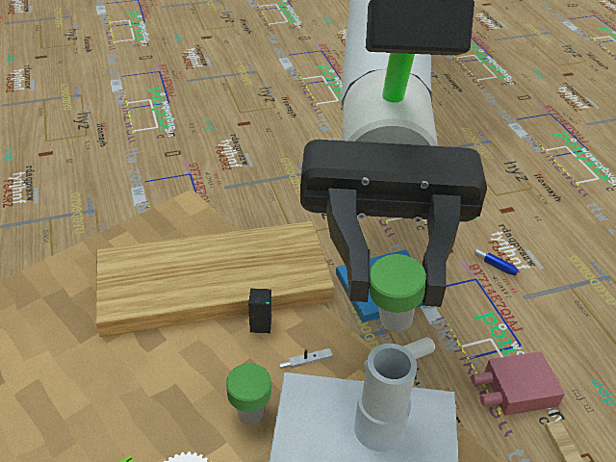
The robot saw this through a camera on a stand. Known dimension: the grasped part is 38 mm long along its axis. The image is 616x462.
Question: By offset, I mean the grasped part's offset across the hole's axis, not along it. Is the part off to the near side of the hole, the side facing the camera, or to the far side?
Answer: far

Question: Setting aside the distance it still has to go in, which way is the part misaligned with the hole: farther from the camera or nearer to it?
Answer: Farther

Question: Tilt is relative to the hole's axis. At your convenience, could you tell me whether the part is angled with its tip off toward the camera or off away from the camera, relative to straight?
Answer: Away

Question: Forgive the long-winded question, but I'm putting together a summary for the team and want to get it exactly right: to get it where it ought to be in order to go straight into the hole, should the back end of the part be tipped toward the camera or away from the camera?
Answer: Away

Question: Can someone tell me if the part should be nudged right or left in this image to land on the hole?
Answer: It should be nudged right.

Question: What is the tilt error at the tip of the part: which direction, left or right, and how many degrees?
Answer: Right, 5.5°

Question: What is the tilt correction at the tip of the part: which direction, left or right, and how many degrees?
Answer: Left, 5.5°
